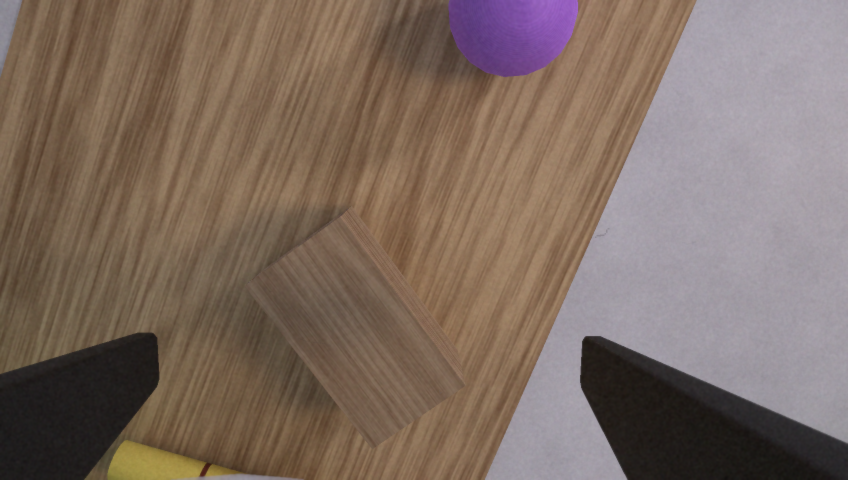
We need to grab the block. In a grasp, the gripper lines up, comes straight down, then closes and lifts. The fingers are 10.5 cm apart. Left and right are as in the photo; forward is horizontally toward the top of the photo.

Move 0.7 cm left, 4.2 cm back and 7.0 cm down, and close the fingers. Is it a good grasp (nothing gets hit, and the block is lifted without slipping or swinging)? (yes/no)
no

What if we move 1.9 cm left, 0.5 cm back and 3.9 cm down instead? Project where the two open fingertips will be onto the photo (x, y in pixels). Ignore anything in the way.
[150, 329] and [486, 332]

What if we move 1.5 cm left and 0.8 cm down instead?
[112, 347] and [514, 350]

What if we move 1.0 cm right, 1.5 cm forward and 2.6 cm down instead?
[226, 277] and [591, 280]

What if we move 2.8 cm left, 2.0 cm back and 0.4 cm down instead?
[61, 427] and [467, 429]

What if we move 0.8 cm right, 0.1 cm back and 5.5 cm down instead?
[250, 303] and [558, 306]

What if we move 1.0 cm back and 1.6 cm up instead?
[132, 427] and [598, 429]
